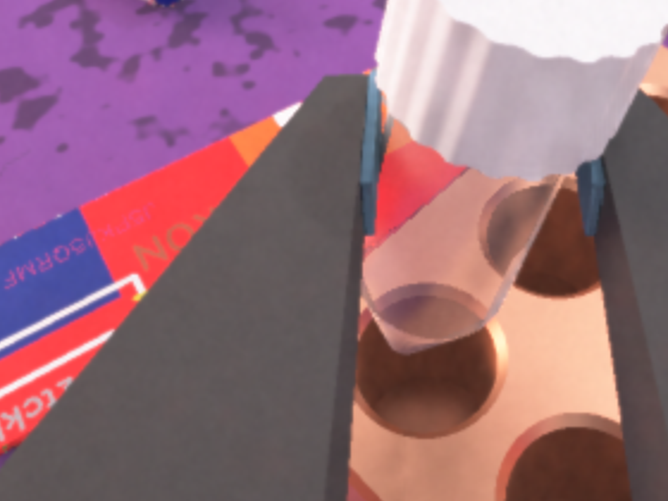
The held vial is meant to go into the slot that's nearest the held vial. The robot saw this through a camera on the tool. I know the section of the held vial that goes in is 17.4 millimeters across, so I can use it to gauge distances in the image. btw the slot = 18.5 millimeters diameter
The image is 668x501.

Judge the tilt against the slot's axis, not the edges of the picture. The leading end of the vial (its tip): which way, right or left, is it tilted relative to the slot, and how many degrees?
Left, 11.9°
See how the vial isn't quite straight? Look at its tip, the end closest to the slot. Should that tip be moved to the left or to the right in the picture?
Right
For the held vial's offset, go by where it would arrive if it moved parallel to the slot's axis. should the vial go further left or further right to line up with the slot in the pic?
further right
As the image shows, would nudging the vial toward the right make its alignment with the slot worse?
No
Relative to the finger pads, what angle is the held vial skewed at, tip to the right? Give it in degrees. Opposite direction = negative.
-11.9
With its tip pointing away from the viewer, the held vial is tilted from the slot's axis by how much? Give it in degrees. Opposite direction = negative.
-1.0
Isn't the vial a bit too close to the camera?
Yes
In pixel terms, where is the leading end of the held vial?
[404, 337]
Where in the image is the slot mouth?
[425, 355]
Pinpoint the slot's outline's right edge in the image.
[497, 352]
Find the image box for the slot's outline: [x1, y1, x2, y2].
[353, 291, 498, 427]
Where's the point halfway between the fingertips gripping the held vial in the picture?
[475, 95]
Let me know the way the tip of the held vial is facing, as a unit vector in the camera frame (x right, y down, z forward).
[-0.21, 0.72, 0.67]
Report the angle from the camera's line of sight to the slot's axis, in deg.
26.4
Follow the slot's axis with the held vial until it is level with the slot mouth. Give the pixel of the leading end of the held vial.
[406, 367]
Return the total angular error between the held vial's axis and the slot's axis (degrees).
12.0
